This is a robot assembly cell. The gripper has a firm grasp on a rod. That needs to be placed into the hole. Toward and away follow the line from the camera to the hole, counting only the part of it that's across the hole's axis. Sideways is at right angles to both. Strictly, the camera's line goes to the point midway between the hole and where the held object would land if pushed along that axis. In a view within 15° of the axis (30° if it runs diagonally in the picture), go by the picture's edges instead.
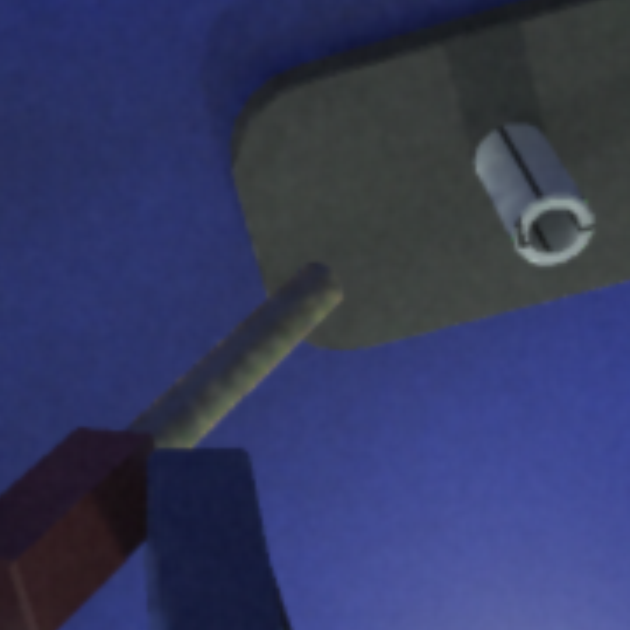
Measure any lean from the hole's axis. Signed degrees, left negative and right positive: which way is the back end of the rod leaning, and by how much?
-31°

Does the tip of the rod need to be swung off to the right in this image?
No.

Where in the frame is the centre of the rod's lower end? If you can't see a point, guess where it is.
(322, 282)

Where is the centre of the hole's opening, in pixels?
(554, 231)

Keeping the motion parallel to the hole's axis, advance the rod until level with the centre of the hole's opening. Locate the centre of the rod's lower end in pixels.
(313, 251)

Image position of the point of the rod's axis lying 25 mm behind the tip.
(211, 388)

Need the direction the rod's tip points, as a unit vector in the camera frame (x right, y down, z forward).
[0.57, -0.46, 0.68]
